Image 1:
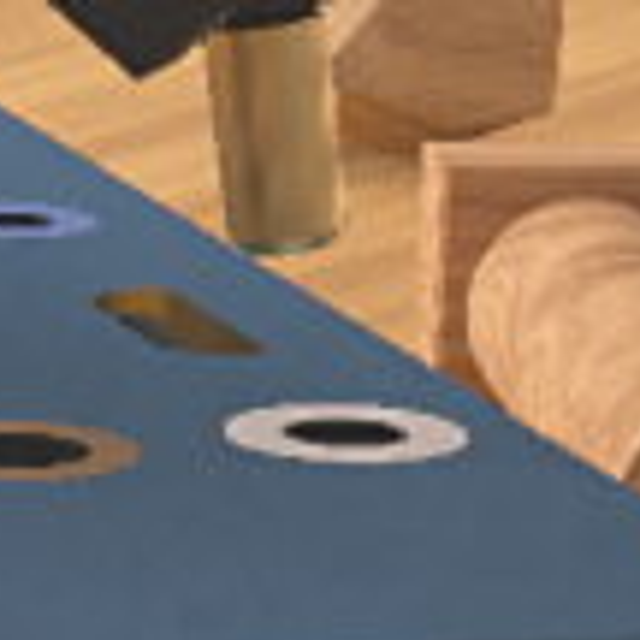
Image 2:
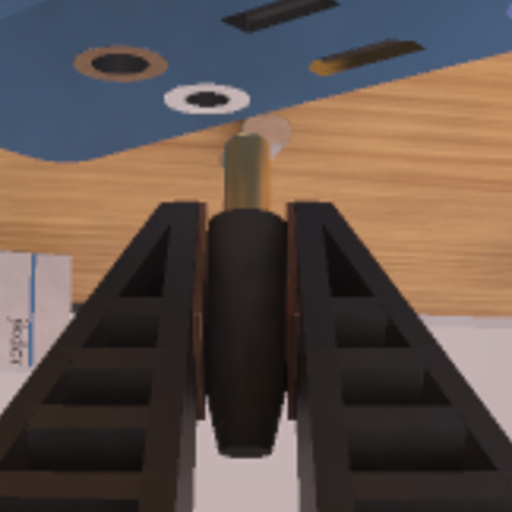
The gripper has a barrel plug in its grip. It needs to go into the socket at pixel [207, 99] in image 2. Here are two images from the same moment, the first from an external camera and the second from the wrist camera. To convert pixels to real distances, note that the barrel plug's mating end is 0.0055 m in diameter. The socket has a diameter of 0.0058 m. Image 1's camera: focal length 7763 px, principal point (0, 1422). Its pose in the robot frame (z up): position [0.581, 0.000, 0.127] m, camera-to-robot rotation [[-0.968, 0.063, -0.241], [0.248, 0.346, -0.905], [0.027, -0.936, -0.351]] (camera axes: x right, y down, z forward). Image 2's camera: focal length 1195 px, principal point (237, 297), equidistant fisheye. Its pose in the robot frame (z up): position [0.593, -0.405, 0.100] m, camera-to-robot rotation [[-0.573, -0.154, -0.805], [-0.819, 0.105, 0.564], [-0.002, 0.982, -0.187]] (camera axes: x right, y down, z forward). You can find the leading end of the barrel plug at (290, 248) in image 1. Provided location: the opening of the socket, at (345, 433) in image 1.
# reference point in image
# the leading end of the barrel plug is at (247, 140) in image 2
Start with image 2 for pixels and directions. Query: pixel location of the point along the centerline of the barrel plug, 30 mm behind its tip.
(245, 382)
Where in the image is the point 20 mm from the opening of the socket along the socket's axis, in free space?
(205, 255)
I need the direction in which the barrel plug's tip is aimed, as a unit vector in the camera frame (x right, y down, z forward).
[0.01, -0.94, 0.35]
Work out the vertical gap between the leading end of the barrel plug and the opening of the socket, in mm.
7 mm
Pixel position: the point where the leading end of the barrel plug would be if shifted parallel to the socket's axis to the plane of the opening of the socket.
(247, 86)
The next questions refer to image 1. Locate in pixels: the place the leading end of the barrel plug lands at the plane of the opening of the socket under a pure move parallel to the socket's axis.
(284, 399)
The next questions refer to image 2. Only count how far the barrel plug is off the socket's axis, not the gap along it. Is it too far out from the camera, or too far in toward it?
Too far in toward the camera, 5 mm.
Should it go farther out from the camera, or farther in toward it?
Farther out from the camera, 5 mm.
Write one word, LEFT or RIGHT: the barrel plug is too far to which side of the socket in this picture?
RIGHT
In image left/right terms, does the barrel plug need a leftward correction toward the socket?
Yes
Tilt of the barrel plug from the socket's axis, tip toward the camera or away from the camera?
away
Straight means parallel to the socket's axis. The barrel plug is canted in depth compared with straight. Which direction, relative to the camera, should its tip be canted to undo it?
Toward the camera
